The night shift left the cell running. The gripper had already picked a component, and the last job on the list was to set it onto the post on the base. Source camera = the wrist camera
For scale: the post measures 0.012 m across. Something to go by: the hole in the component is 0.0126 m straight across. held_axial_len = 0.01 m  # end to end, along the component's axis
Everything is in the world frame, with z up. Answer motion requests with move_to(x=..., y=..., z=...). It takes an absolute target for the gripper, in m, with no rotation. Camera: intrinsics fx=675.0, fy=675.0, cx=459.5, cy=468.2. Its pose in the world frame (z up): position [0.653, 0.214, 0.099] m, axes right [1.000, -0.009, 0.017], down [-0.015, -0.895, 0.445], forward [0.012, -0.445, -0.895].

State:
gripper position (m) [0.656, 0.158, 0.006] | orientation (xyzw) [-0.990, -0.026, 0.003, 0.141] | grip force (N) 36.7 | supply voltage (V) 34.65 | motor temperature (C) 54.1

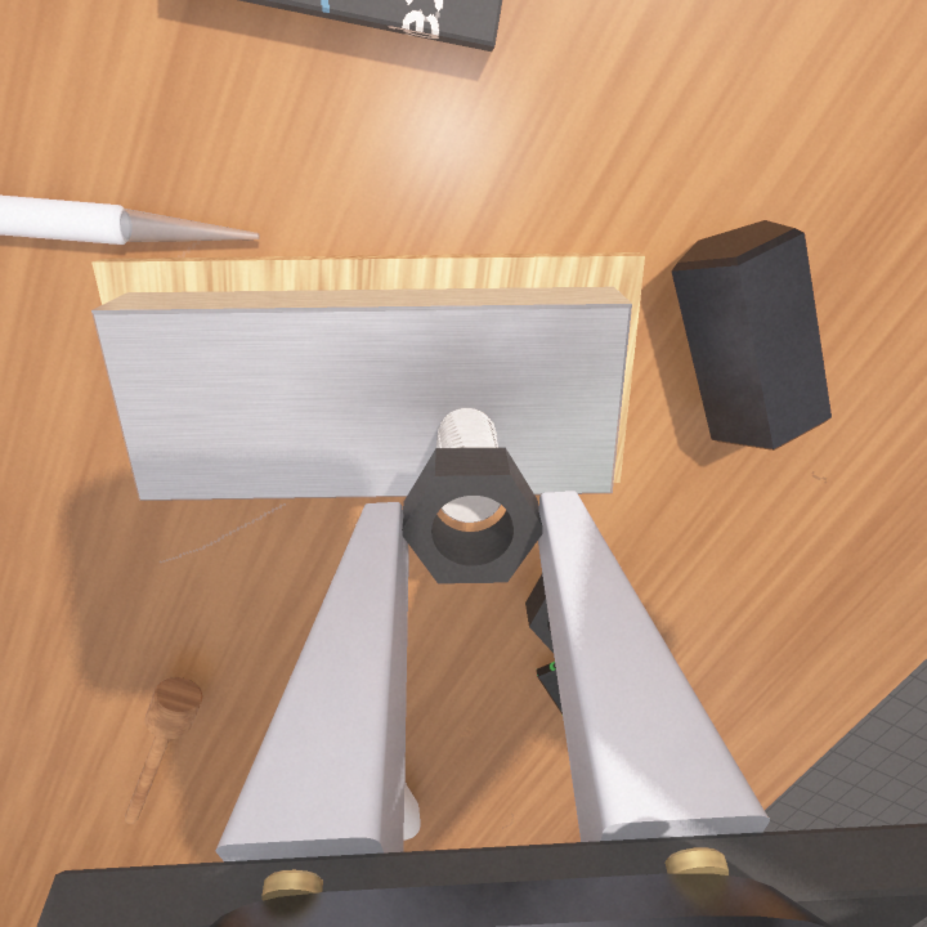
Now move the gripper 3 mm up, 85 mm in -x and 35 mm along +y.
move_to(x=0.571, y=0.193, z=0.009)
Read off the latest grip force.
36.7 N
